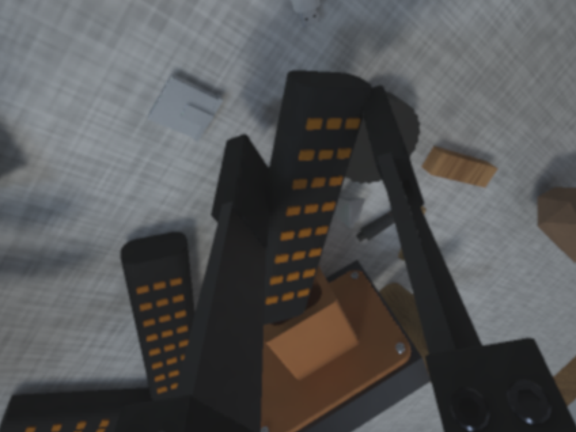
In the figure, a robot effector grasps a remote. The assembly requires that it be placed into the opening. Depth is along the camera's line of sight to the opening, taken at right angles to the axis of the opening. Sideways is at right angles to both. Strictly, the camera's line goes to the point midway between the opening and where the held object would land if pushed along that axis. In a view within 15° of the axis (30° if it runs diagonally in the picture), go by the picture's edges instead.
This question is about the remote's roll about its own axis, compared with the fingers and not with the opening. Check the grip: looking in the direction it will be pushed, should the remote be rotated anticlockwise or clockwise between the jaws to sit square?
It should be rotated clockwise between the jaws.
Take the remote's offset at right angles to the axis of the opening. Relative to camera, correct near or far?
Far
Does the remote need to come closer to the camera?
No.
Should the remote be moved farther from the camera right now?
Yes
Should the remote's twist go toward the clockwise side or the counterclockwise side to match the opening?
clockwise
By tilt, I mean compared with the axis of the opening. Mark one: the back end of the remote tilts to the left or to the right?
right
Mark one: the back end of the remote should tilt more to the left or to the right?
left
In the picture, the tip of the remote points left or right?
left
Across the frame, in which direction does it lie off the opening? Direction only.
left
